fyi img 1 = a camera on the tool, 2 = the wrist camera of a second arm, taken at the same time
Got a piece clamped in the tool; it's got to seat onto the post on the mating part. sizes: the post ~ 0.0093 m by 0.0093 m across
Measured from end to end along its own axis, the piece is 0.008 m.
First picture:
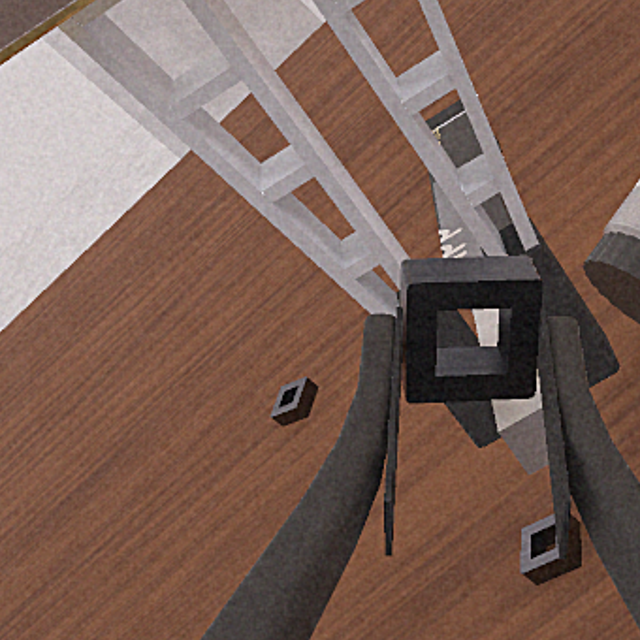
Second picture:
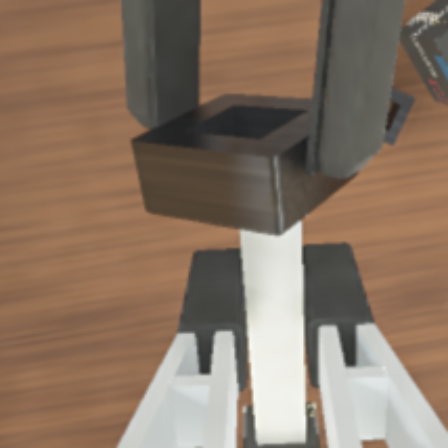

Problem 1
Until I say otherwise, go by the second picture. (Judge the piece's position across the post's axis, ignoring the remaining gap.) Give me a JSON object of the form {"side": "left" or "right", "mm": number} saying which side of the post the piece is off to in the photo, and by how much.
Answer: {"side": "left", "mm": 1.9}
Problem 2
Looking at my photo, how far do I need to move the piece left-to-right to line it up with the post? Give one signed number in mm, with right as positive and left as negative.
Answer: +1.9 mm
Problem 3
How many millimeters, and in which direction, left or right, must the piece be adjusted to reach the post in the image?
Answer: 1.9 mm, right
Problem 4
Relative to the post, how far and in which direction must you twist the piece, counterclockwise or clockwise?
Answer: Twist it 33° counterclockwise.
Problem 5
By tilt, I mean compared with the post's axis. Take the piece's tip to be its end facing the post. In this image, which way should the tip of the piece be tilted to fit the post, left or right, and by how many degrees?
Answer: Left, 3 degrees
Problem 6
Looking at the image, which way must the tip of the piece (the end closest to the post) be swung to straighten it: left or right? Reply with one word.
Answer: left
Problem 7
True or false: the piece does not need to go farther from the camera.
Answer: False
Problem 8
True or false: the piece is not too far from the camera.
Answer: True
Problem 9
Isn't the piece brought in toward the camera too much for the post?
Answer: Yes
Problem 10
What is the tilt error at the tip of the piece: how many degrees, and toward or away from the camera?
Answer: 3° toward the camera
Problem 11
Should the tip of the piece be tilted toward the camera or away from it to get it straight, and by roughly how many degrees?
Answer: Away from the camera, 3°
